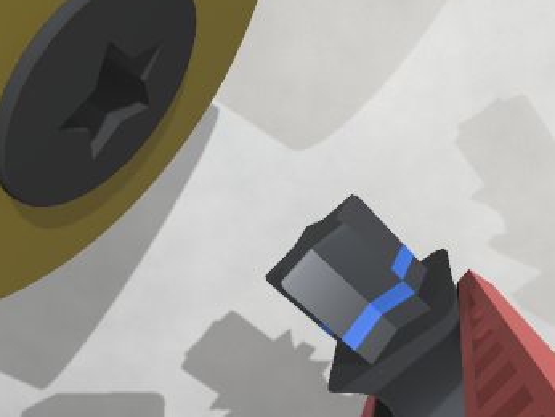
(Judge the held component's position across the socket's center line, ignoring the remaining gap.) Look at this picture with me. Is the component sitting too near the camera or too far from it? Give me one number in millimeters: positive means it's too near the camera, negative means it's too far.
+1.4 mm
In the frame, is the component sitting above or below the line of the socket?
Below
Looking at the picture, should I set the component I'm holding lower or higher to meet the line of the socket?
higher
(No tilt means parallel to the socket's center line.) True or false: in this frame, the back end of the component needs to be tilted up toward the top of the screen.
True
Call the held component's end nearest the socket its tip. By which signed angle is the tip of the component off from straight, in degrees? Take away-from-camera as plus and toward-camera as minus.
-10°
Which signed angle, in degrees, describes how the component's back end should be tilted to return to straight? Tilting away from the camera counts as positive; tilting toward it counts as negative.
-10°
